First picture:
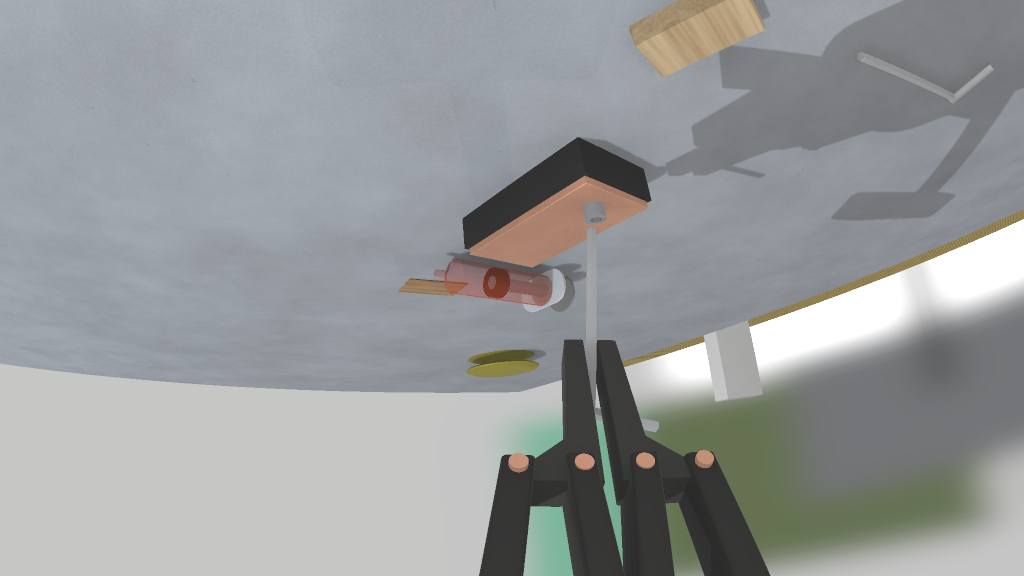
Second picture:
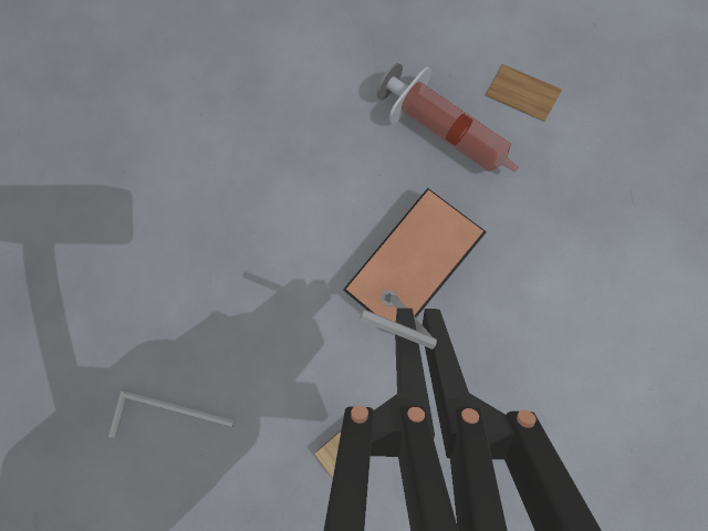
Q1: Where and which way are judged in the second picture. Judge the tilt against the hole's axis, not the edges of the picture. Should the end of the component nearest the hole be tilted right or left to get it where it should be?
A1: right
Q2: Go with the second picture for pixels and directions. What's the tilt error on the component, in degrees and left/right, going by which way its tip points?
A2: 11° left
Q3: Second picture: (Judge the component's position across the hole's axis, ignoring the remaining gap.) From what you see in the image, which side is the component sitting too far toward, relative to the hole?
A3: The right
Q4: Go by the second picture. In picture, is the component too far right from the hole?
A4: Yes
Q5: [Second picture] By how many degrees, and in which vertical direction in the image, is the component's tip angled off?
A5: 15° up
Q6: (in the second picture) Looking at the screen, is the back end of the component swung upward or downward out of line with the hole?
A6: downward
